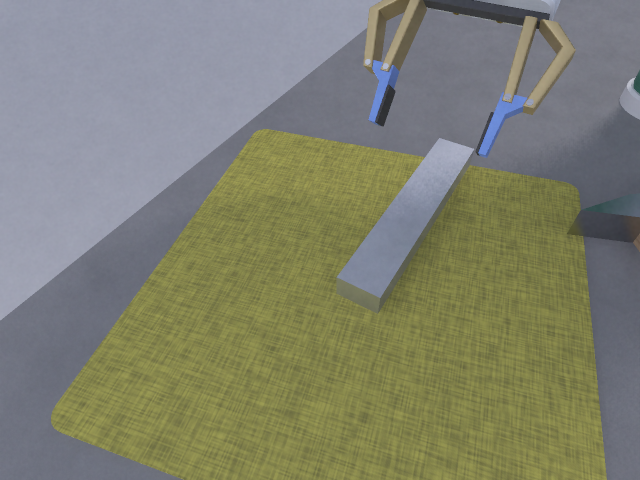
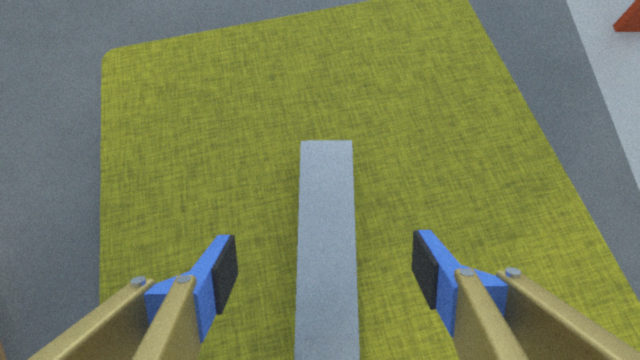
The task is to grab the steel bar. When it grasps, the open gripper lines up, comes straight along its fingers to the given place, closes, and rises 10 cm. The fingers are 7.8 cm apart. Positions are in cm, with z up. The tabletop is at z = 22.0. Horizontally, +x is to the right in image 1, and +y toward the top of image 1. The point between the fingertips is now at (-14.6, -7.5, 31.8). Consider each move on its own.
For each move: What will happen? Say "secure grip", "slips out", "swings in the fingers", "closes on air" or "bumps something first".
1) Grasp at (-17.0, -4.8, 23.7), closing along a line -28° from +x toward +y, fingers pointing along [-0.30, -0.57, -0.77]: bumps something first
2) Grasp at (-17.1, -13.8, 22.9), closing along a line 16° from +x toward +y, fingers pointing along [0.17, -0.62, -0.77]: bumps something first
